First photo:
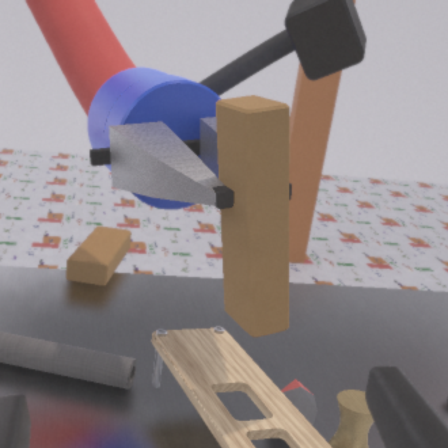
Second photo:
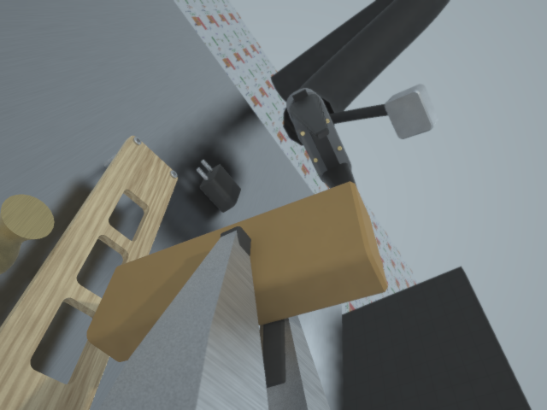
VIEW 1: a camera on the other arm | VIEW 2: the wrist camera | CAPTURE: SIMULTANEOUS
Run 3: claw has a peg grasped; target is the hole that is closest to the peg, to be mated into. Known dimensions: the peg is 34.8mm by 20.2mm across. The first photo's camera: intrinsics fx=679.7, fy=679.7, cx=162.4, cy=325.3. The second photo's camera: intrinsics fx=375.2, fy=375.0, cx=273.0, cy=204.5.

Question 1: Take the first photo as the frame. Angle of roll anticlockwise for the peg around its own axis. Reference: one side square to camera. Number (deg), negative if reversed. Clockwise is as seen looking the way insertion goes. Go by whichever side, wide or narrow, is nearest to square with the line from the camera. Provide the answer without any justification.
25

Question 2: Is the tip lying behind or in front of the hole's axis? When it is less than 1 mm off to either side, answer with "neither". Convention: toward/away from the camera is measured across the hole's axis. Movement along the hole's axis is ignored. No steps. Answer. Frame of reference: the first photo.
behind

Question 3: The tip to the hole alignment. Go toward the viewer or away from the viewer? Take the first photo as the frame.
toward

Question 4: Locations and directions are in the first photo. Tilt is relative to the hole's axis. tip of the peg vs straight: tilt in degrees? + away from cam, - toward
+4°

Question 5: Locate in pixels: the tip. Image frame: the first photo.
(255, 320)

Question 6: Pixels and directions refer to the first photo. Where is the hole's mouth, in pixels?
(241, 400)

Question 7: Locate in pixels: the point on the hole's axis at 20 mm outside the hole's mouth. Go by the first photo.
(247, 365)

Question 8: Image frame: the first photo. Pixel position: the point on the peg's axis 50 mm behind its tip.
(253, 222)

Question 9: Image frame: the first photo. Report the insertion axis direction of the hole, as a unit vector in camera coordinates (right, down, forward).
[-0.10, 0.91, 0.41]

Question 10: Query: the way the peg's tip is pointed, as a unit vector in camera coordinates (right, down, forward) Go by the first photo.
[0.08, 0.89, 0.45]

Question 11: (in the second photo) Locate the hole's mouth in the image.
(69, 338)

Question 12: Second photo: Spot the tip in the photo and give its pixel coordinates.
(118, 311)

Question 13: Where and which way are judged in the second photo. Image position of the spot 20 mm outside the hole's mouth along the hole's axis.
(96, 323)

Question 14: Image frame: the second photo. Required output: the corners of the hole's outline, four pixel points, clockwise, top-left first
(66, 294), (102, 316), (71, 387), (26, 366)

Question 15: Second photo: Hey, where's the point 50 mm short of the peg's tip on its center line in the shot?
(226, 277)

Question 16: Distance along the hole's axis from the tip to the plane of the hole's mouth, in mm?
42.0 mm

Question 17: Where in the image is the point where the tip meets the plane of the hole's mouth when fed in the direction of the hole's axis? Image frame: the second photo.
(56, 346)

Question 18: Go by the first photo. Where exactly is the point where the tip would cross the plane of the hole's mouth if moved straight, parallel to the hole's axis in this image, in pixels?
(242, 394)

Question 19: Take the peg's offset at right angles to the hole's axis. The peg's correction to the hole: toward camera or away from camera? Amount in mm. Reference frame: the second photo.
Away from camera, 6.4 mm.
